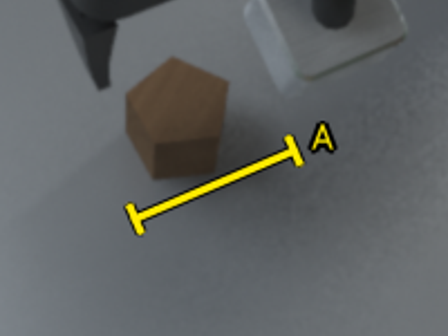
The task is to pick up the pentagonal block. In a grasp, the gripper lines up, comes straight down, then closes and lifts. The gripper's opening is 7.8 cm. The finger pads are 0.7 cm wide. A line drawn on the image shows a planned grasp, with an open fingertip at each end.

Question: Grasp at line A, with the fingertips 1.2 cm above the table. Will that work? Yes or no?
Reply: No
